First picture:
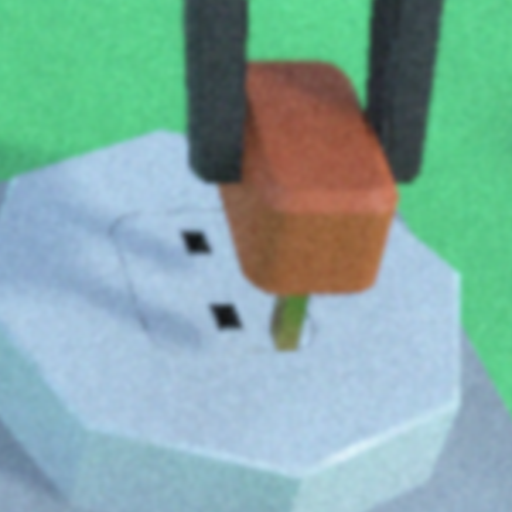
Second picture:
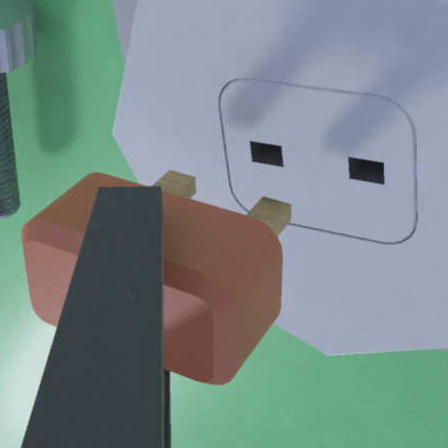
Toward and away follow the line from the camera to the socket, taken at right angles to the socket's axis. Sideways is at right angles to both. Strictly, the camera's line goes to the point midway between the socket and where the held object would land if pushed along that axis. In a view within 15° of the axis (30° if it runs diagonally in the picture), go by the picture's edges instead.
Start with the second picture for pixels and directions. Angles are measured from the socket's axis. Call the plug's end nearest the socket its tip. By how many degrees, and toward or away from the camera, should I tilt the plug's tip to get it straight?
2 degrees, toward the camera.
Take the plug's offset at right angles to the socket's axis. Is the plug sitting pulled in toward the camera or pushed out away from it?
Pushed out away from the camera, 14.5 mm.
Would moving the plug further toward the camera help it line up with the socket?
Yes
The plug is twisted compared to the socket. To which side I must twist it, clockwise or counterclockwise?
Counterclockwise
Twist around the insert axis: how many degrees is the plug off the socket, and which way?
6°, clockwise
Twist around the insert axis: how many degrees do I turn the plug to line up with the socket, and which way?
6°, counterclockwise
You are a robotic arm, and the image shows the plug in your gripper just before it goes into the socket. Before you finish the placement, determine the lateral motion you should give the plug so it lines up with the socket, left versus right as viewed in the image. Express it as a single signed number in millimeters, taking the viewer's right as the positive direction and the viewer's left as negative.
+8.8 mm
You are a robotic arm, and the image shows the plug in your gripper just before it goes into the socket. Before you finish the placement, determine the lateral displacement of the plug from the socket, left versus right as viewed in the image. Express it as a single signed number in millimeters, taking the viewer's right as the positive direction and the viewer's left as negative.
-8.8 mm
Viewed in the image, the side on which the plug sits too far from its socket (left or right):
Left
